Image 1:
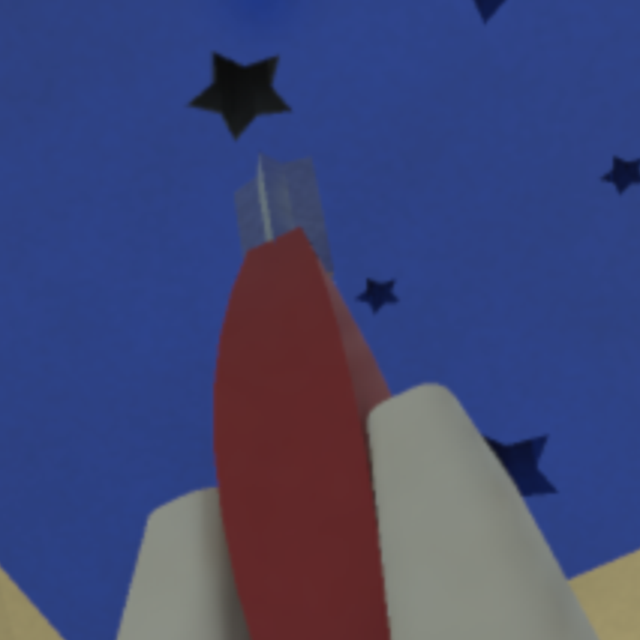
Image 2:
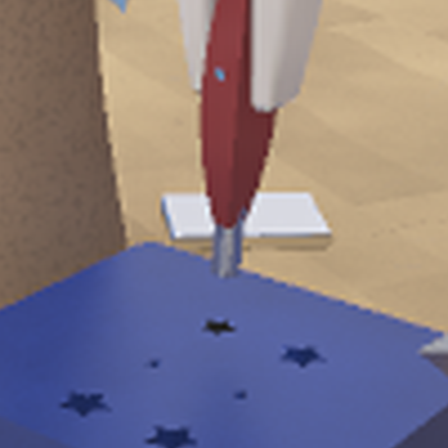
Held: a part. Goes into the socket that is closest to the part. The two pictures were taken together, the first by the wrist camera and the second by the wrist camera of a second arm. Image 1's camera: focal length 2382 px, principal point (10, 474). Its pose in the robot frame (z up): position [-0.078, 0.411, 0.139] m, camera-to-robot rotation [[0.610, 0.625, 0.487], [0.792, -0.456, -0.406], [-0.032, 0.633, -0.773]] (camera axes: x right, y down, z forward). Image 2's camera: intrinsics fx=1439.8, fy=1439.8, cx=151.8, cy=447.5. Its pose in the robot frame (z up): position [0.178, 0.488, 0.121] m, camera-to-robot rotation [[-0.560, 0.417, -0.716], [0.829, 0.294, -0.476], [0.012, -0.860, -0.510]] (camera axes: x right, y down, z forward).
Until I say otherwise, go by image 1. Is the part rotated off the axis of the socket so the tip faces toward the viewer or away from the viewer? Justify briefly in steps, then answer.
If it were straight, the part would be seen about 33° from end-on
It's seen about 31° from end-on
Its tail end leans 33 - 31 = 2° toward the viewer, so its tip points away from the viewer
Answer: away
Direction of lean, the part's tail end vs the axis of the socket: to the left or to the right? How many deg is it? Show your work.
Tip at (278, 183)
30 mm back along its center line: (334, 510)
If it were straight, that would be at (313, 525)
The difference has a component of 21.9 px to the right
At about 21.44 px/mm, that's 21.9 / 21.44 = 1.0 mm
Its tail end leans asin(1.0 / 30) = 2° that way, so its tip points to the left
Answer: 2 deg right
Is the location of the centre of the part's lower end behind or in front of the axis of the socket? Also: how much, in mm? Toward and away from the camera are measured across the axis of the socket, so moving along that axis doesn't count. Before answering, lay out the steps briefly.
Image 1: tip at (278, 183), socket at (241, 93)
Image 2: tip at (225, 273), socket at (218, 327)
Let g be the gap along the axis, d the offset away from image 1's camera, and s the offset to the right in image 1
s ≈ 1.7 mm
In image 1 it looks 5.3 mm out along the axis: 0.51 g + 0.86 d - 0.01 s = 5.3
In image 2 it looks 9.0 mm out along the axis: 0.9 g - 0.22 d - 0.38 s = 9.0
Solving: g = 10.7 mm, d = -0.2 mm
Answer: 0.2 mm in front
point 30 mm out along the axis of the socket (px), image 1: (266, 393)
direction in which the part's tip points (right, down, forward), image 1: [0.00, -0.61, 0.79]
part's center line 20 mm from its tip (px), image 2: (235, 159)
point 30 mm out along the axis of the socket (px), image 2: (224, 159)
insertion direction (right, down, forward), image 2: [-0.01, 0.86, 0.51]
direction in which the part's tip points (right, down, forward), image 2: [-0.05, 0.85, 0.53]
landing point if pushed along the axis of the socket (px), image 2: (223, 330)
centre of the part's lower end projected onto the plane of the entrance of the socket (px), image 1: (268, 89)
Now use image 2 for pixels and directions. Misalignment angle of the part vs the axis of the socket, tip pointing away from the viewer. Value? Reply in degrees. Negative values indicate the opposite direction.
1
